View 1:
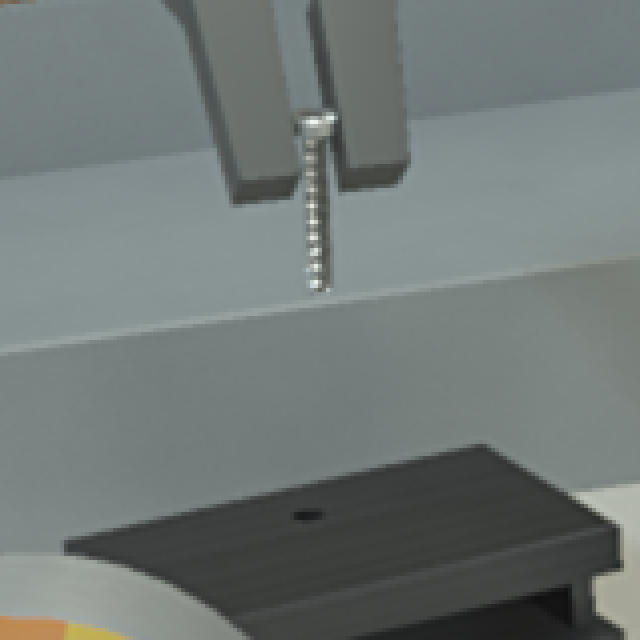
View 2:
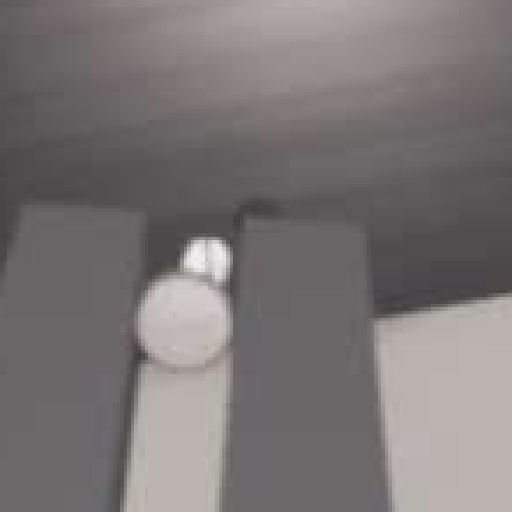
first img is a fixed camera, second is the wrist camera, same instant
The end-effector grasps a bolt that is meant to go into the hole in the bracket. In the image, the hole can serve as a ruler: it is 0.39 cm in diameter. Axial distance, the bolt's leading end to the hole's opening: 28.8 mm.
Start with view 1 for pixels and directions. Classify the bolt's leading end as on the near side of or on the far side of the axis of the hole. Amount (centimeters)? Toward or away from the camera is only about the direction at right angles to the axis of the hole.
near side, 0.1 cm

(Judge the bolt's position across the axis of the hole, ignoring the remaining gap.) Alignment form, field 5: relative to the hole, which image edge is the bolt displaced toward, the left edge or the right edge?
Right edge

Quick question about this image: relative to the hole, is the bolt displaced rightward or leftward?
It's displaced rightward.

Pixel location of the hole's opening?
[308, 515]

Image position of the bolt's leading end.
[321, 290]

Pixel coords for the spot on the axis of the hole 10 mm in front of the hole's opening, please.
[303, 437]

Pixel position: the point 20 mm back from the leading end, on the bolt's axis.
[314, 127]

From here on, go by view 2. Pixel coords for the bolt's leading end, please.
[207, 261]

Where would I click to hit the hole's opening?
[258, 221]

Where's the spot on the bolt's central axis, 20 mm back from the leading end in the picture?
[186, 318]

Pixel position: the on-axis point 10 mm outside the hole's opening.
[255, 242]

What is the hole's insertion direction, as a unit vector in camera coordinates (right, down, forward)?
[-0.02, -0.22, 0.97]

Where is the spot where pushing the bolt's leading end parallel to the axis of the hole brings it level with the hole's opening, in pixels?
[223, 197]

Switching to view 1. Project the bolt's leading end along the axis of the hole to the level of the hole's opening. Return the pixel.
[335, 517]
